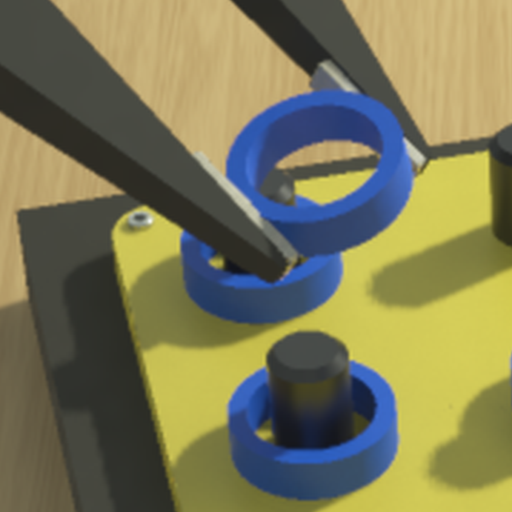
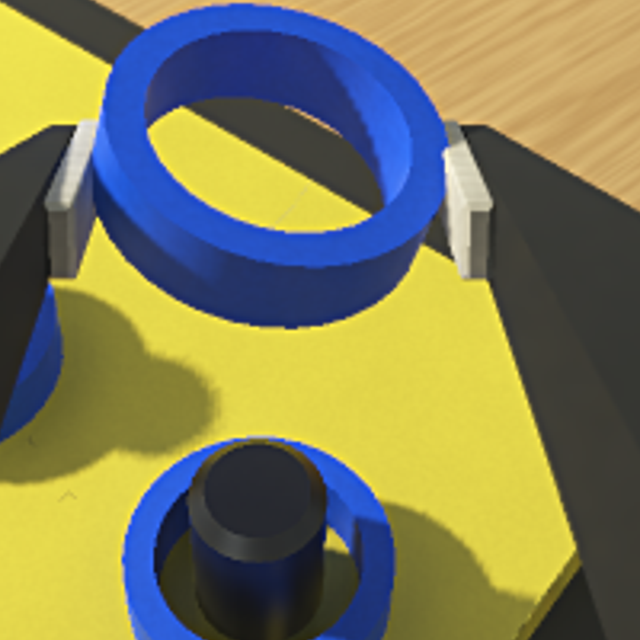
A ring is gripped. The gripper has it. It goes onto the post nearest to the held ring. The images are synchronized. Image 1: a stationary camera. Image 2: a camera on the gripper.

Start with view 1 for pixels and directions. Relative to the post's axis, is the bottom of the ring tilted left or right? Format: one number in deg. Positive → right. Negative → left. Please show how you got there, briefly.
Bottom at (325, 191)
10 mm back along its center line: (311, 146)
If it were straight, that would be at (321, 138)
The difference has a component of 10.4 px left
At about 6.56 px/mm, that's 10.4 / 6.56 = 1.6 mm
Its upper end leans asin(1.6 / 10) = 9° that way, so its bottom points right
So: +9
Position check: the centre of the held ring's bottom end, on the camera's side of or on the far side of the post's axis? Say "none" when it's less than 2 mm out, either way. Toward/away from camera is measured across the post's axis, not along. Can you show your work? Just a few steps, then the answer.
View 1: bottom at (325, 191), post at (306, 349)
View 2: bottom at (258, 191), post at (257, 489)
Let g be the gap along the axis, d the offset away from view 1's camera, and s the offset to the right in view 1
s ≈ 4.8 mm
In view 1 it looks 24.1 mm out along the axis: 0.78 g + 0.62 d = 24.1
In view 2 it looks 23.8 mm out along the axis: 0.51 g - 0.58 d + 0.64 s = 23.8
Solving: g = 34.9 mm, d = -5.0 mm
So: Camera's side
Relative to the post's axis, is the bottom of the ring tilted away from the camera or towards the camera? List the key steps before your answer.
Bottom at (325, 191)
10 mm back along its center line: (311, 146)
If it were straight, that would be at (321, 138)
The difference has a component of 5.9 px towards the camera
At about 3.82 px/mm, that's 5.9 / 3.82 = 1.5 mm
Its upper end leans asin(1.5 / 10) = 9° that way, so its bottom points away from the camera
So: Away
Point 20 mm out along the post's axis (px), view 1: (298, 250)
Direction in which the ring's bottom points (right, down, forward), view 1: [0.16, 0.62, 0.77]
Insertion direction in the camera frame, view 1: [0.02, 0.75, 0.66]
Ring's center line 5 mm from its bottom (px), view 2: (271, 151)
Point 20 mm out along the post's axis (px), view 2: (254, 368)
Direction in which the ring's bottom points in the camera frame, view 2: [-0.22, 0.66, 0.72]
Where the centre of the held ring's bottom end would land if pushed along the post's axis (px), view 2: (261, 426)
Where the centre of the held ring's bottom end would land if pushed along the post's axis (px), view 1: (338, 367)
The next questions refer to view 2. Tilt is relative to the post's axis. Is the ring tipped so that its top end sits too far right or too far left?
right
